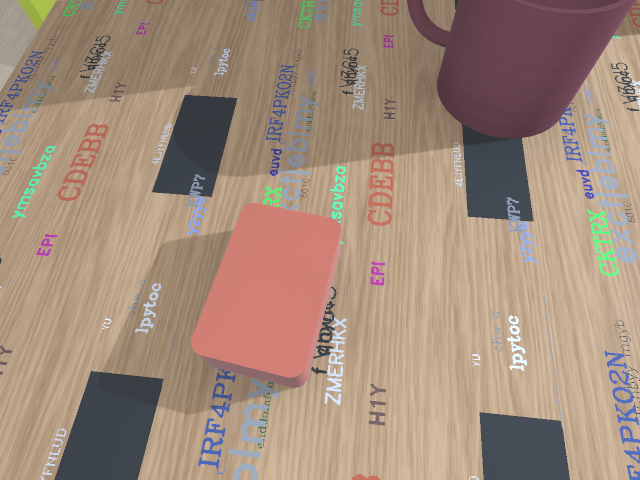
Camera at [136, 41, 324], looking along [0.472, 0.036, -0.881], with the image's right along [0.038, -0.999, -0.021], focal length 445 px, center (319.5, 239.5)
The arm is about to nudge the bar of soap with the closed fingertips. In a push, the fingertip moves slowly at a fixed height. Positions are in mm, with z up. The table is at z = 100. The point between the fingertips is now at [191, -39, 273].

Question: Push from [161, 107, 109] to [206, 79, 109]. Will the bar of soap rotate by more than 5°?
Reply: No.
